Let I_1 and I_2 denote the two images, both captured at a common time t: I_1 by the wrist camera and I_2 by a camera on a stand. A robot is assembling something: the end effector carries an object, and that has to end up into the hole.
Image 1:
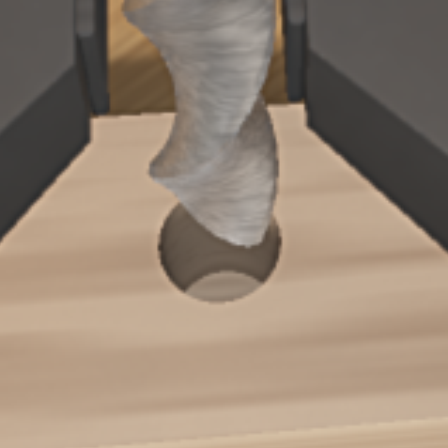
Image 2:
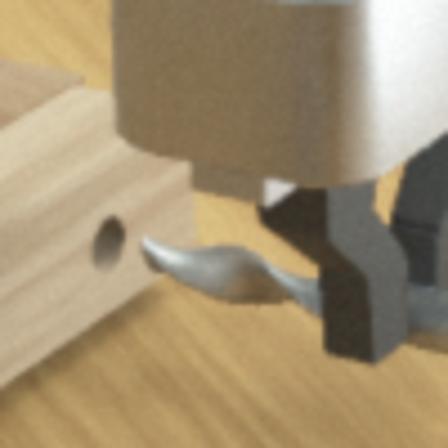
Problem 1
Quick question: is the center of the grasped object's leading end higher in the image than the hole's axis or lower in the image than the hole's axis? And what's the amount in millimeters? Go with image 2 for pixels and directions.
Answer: 0.0 mm
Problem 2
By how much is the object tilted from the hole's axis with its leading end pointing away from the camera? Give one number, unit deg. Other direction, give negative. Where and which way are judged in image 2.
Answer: -0.3
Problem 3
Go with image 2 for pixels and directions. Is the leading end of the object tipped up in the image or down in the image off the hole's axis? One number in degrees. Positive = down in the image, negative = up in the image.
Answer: 0.0
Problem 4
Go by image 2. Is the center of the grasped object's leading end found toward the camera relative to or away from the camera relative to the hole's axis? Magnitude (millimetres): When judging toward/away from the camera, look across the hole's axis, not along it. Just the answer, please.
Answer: 0.0 mm
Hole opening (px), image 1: (219, 243)
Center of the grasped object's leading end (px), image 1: (216, 200)
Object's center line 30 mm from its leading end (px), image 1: (201, 27)
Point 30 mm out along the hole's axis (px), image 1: (208, 89)
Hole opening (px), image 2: (108, 245)
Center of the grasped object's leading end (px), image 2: (153, 255)
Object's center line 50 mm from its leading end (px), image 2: (405, 313)
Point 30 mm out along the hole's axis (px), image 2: (254, 278)
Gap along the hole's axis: 9.4 mm
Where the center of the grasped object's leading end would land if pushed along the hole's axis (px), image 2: (108, 245)
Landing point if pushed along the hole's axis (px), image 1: (219, 243)
